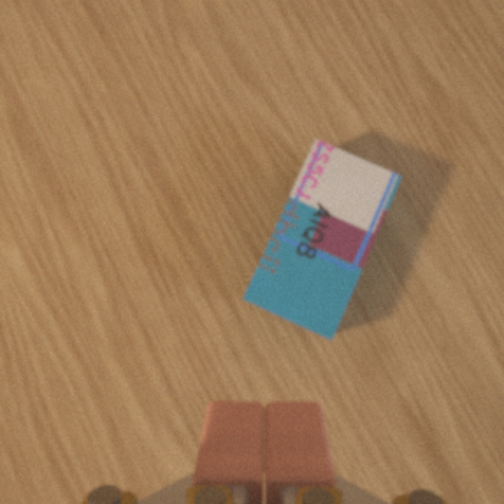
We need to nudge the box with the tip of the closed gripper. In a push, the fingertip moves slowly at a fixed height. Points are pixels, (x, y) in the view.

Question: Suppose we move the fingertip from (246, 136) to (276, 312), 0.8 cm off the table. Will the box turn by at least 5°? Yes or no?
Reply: Yes

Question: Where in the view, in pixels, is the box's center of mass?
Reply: (320, 240)

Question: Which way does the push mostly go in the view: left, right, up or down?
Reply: down
